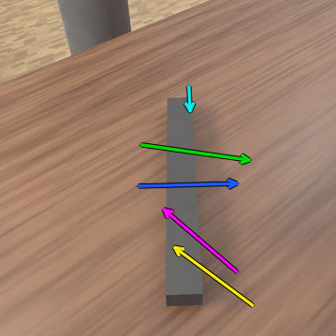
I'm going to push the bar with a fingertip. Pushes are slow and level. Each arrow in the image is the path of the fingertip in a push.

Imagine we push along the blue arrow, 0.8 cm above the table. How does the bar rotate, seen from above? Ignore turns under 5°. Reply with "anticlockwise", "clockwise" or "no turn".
anticlockwise
